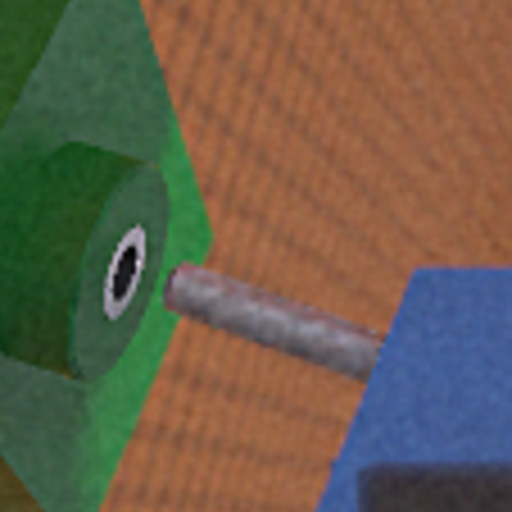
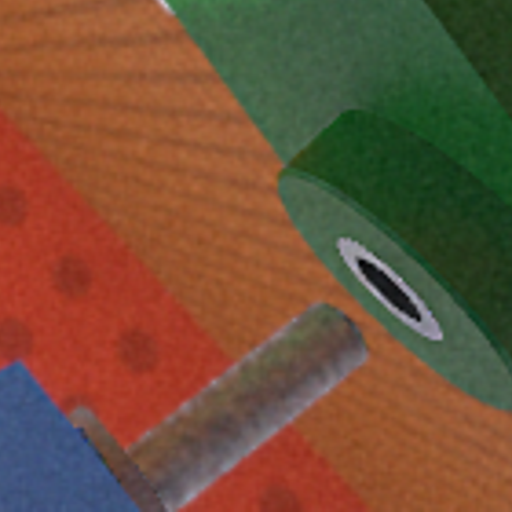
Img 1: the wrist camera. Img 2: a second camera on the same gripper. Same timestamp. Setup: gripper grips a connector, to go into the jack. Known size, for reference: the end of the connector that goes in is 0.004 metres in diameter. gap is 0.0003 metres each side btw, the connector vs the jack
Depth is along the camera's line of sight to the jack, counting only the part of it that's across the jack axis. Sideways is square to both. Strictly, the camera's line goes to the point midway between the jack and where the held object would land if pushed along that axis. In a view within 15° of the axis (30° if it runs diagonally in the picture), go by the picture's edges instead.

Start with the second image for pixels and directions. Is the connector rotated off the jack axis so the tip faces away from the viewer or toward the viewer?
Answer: Away
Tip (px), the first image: x=169, y=283
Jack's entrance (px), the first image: x=124, y=272
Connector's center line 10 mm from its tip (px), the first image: x=287, y=326
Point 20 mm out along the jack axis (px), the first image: x=363, y=344
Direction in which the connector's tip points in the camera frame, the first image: [-0.94, -0.30, 0.18]
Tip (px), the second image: x=347, y=325
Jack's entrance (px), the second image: x=388, y=288
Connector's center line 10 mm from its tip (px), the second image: x=233, y=415
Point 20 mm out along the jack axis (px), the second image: x=172, y=495
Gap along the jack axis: 4 mm
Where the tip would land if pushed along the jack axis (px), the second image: x=387, y=287
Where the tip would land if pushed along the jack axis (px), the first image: x=125, y=270
